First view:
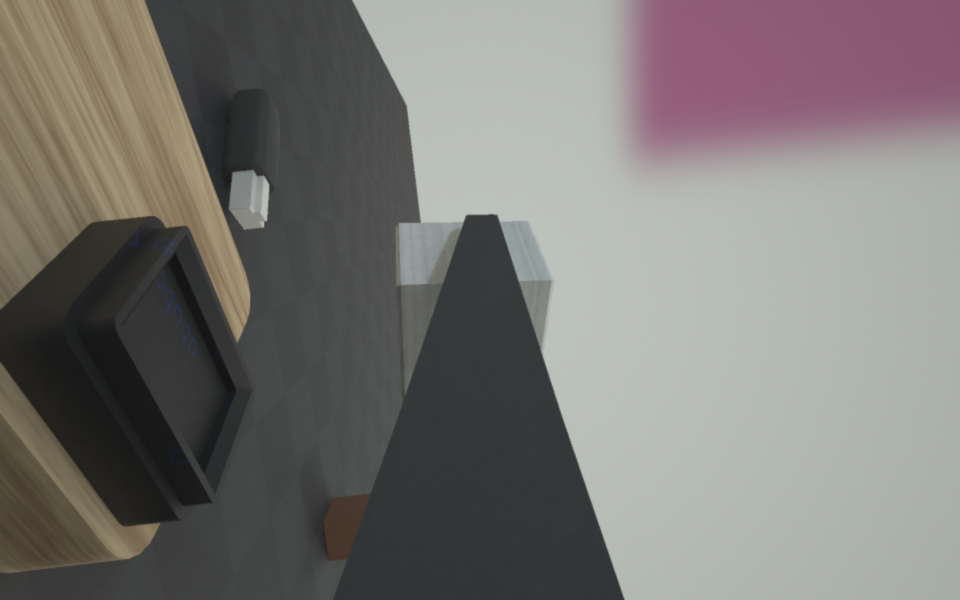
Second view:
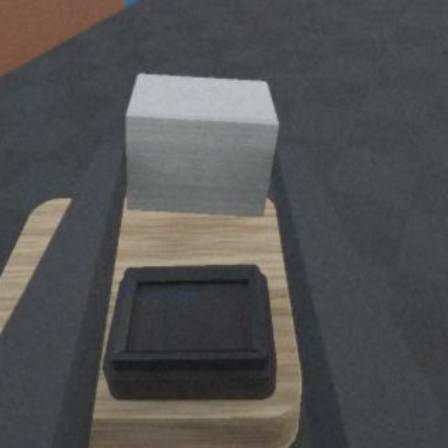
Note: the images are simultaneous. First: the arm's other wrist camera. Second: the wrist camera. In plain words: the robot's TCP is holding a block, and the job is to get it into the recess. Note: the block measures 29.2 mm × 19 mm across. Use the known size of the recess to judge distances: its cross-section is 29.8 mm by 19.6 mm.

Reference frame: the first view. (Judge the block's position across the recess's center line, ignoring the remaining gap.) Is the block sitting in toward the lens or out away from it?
out

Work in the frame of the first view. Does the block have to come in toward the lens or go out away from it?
in

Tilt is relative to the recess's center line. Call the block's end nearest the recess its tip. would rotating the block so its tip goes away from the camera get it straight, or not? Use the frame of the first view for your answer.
yes

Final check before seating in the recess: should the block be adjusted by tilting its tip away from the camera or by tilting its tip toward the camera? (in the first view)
It should be adjusted by tilting its tip 7° away from the camera.

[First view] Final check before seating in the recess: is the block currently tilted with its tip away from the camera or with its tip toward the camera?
It is tilted with its tip 7° toward the camera.

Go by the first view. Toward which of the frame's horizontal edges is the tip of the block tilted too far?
Toward the top edge

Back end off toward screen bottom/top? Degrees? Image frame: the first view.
Toward screen bottom, 4°

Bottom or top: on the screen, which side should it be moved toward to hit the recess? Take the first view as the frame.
bottom

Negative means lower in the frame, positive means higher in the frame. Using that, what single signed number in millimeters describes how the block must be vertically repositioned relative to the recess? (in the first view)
-3.1 mm
